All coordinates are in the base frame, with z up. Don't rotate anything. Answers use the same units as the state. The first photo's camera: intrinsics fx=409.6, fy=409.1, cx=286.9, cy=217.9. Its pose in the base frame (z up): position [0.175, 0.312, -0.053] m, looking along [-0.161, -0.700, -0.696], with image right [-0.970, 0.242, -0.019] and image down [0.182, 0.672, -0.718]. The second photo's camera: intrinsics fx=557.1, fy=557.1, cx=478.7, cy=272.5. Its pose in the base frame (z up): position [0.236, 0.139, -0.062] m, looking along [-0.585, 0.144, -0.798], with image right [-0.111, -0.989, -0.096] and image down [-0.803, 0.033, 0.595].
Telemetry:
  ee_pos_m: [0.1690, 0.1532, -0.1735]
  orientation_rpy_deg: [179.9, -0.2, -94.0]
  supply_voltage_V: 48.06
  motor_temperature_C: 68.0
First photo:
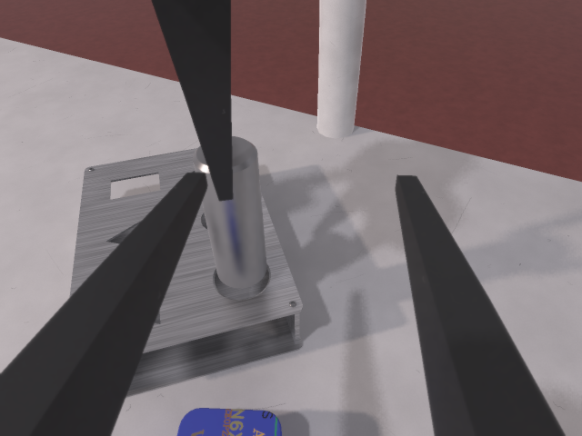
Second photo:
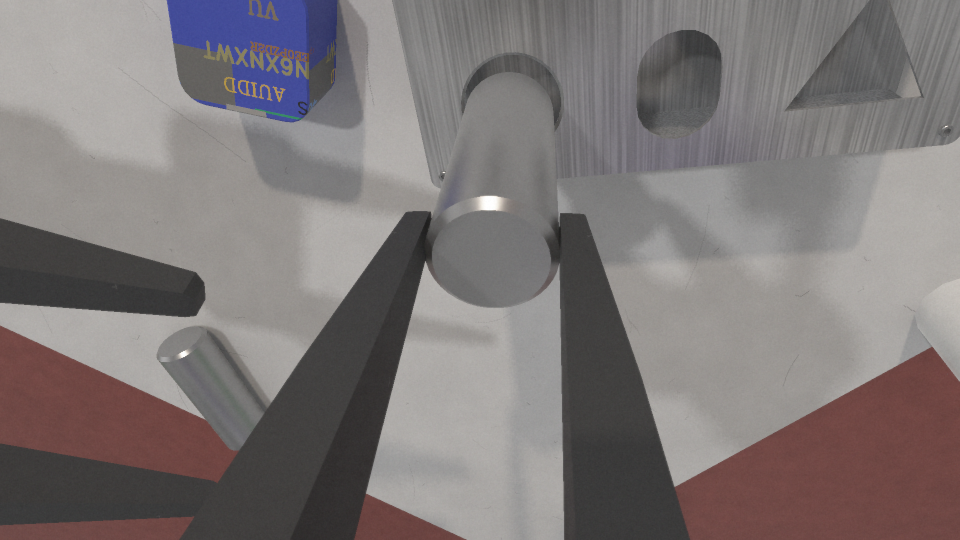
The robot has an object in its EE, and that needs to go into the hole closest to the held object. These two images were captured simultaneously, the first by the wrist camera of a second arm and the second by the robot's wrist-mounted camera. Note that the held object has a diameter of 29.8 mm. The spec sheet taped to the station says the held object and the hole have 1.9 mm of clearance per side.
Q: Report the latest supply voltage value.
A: 48.06 V
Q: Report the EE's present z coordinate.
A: -0.1735 m
